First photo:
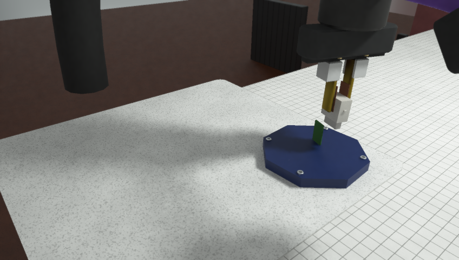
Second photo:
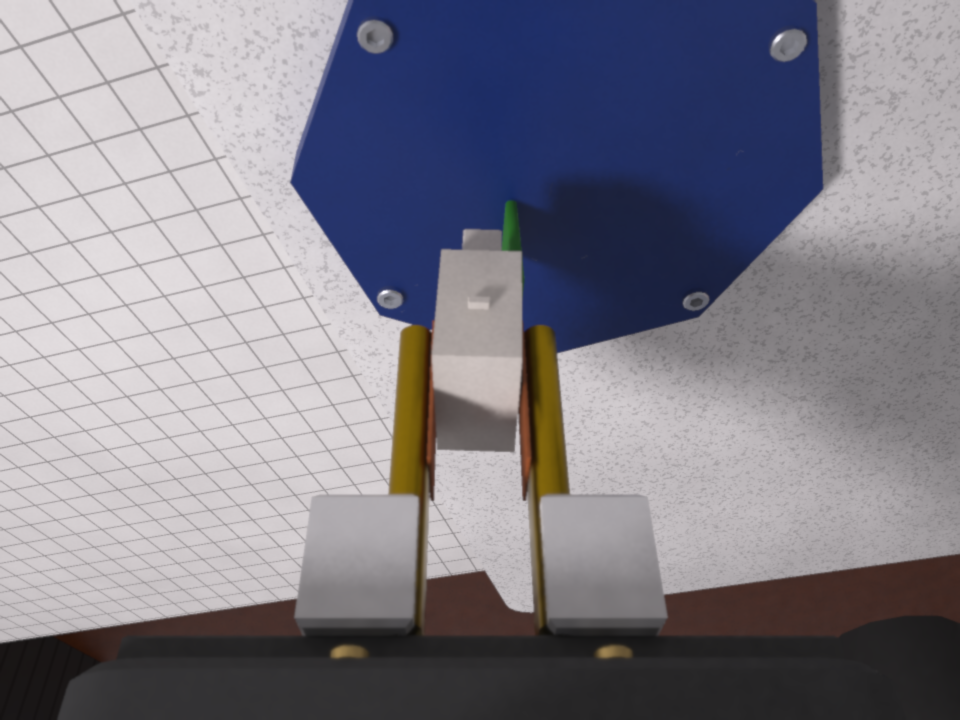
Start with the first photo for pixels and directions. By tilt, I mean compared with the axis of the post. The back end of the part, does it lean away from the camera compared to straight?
Yes
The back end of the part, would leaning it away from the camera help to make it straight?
No
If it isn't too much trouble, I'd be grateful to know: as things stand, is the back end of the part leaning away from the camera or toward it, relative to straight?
Away
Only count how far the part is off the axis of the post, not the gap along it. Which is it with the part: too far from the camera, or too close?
Too close to the camera, 4.3 mm.
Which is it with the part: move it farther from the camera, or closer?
Move it farther from the camera, 4.3 mm.
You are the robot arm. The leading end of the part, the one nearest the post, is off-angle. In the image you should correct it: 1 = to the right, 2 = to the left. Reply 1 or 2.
1
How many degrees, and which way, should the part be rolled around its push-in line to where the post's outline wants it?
2° clockwise.
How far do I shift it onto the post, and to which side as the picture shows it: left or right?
13.9 mm to the left
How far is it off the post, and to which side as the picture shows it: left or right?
13.9 mm to the right
